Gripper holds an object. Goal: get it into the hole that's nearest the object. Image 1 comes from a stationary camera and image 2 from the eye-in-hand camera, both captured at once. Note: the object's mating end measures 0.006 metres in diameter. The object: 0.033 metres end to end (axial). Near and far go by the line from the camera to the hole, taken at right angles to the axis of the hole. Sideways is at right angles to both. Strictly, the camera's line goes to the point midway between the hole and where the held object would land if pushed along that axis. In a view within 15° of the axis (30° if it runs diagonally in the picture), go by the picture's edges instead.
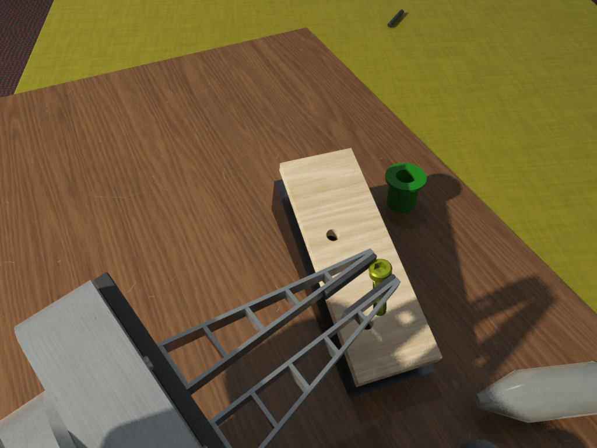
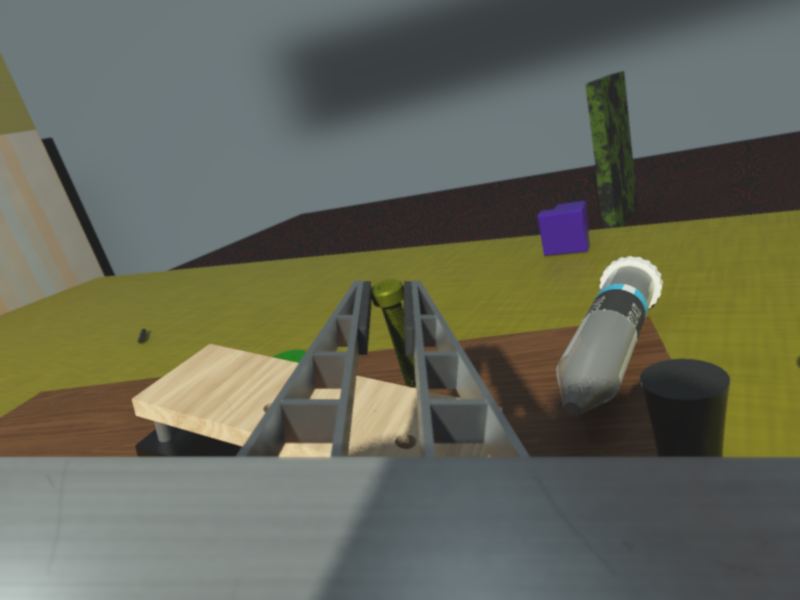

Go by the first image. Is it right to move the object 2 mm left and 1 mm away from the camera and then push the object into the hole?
Not yet. Swing the object's back end 15 deg right and 4 deg toward the camera, pivoting on its tip. Then make that move, and push it straight in.
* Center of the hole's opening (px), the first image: [366, 322]
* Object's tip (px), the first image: [379, 310]
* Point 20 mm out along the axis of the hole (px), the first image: [374, 308]
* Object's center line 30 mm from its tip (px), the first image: [380, 271]
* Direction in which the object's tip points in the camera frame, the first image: [0.10, 0.64, 0.76]
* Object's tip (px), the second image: [414, 382]
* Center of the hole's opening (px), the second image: [405, 441]
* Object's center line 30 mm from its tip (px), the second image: [388, 294]
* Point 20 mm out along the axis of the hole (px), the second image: [406, 389]
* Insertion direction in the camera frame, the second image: [0.00, 0.91, 0.42]
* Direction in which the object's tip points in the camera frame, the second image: [0.26, 0.87, 0.42]
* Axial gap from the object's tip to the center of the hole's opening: 22 mm
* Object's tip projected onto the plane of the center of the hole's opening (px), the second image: [413, 441]
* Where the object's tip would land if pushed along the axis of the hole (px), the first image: [369, 326]
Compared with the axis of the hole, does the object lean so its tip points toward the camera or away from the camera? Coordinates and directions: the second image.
Away
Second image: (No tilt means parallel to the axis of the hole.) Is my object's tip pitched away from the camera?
Yes.
